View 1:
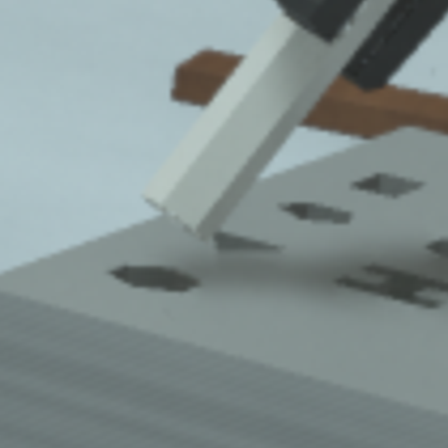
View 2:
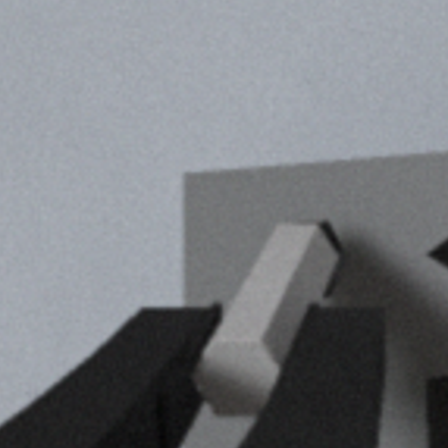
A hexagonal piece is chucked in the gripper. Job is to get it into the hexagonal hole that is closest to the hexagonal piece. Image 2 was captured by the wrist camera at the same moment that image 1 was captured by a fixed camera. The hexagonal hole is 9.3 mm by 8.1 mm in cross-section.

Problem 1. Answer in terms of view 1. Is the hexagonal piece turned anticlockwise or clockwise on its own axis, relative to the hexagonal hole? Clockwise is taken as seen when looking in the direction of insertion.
Clockwise

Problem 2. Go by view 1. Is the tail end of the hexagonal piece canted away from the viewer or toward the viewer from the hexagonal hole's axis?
Away

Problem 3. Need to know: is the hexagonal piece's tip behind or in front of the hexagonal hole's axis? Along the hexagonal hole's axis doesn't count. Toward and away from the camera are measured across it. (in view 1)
Behind

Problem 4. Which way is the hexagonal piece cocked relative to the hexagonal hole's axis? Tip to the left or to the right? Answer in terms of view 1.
Left

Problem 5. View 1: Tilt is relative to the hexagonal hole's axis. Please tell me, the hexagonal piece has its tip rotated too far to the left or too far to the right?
Too far to the left.

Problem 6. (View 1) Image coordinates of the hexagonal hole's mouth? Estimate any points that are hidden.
(154, 277)

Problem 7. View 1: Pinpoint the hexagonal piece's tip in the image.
(173, 219)

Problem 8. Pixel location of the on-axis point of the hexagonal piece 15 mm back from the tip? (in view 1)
(267, 97)

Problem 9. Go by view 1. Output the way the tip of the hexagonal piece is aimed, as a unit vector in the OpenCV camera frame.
[-0.61, 0.79, -0.07]

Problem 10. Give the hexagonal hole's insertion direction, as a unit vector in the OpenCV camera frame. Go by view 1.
[-0.14, 0.96, 0.24]

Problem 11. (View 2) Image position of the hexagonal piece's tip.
(299, 256)

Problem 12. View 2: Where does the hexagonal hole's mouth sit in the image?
(310, 260)

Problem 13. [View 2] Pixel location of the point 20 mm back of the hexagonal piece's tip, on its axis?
(270, 315)

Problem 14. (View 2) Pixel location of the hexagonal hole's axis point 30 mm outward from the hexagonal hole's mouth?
(115, 247)

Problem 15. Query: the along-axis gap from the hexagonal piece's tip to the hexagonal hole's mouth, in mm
5.4

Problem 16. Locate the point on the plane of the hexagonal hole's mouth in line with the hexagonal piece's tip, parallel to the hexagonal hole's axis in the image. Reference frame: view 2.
(330, 258)

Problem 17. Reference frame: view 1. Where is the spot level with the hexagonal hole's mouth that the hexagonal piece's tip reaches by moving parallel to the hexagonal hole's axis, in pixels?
(164, 272)
